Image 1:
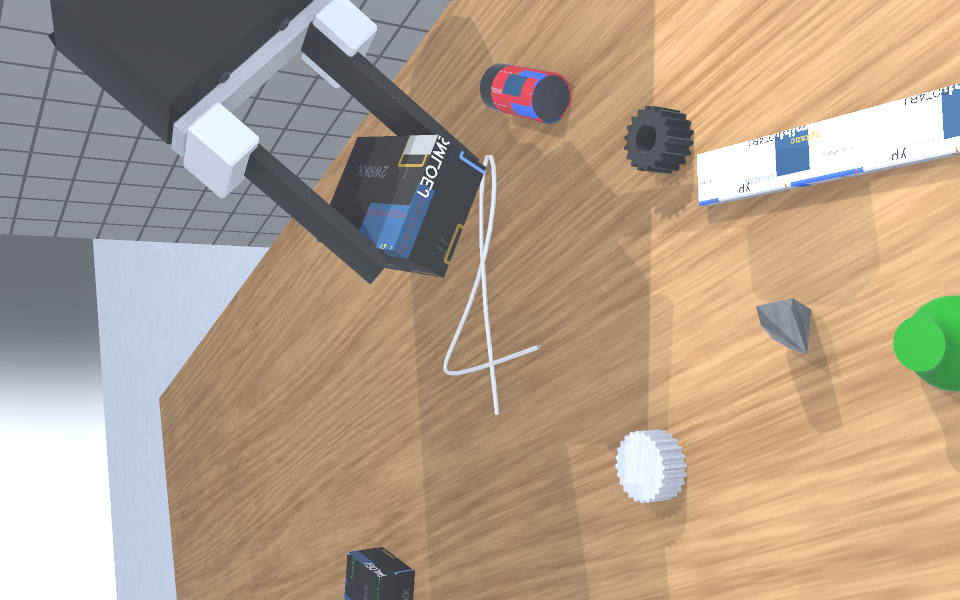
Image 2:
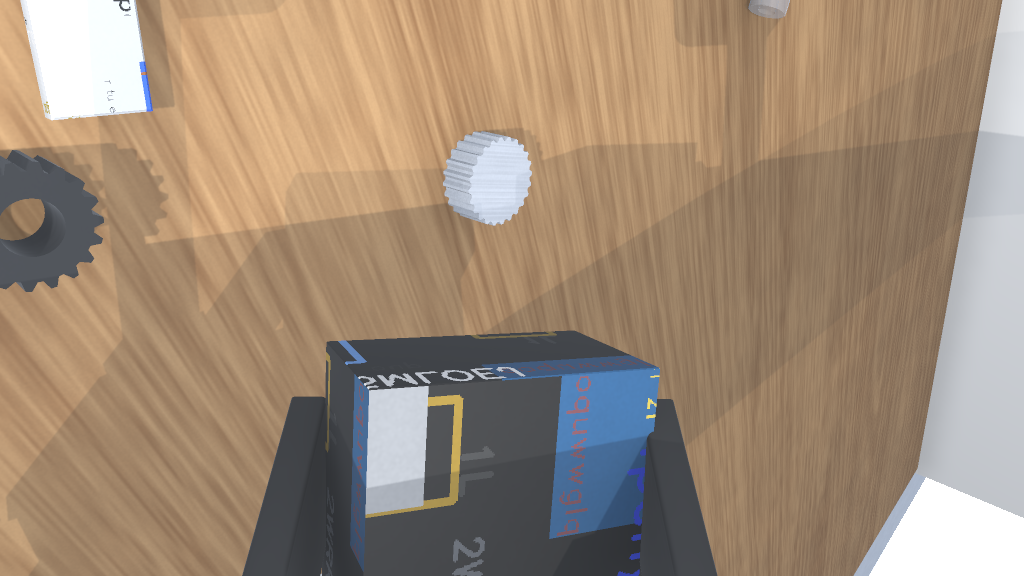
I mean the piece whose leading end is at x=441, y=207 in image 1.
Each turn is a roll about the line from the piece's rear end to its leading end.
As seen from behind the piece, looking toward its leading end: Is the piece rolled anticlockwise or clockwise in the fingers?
Clockwise
